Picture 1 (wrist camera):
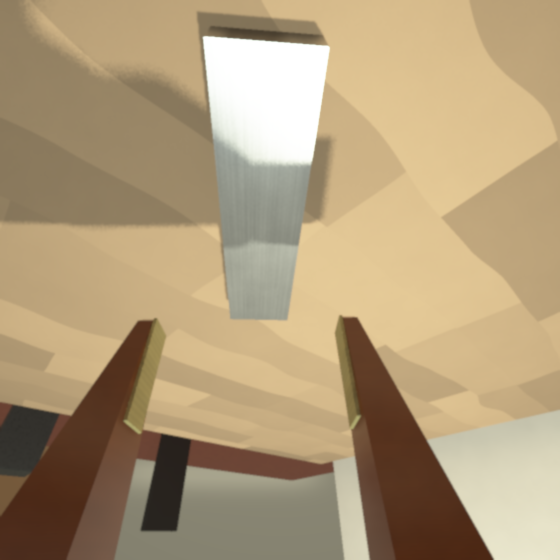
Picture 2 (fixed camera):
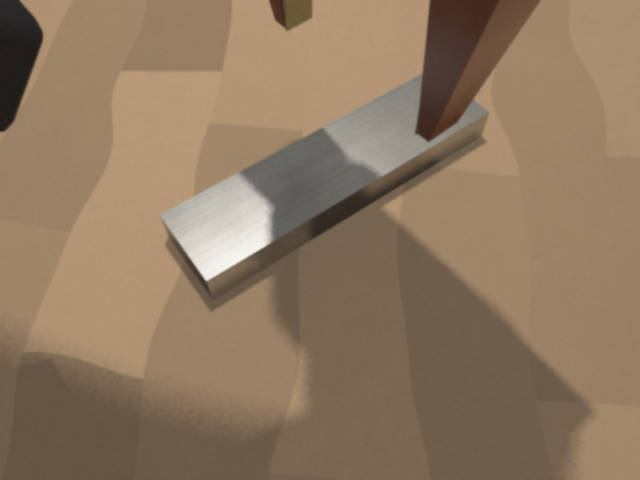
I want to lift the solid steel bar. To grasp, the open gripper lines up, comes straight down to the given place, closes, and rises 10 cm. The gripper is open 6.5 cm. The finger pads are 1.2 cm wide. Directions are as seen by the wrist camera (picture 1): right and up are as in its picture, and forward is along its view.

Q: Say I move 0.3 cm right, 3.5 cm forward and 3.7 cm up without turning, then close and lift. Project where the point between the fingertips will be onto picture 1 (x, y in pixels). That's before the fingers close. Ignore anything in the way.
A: [262, 238]

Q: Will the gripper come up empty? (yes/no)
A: no
